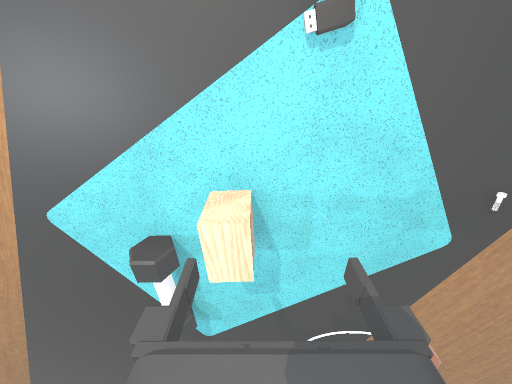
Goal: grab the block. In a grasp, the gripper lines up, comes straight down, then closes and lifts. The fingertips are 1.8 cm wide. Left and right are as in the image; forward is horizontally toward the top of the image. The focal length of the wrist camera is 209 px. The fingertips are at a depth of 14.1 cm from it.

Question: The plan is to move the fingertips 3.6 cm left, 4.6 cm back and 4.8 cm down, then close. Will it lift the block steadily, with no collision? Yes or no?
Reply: No

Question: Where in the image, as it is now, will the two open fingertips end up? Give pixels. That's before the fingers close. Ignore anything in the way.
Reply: (179, 262) and (281, 262)

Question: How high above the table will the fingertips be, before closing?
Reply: 6.9 cm
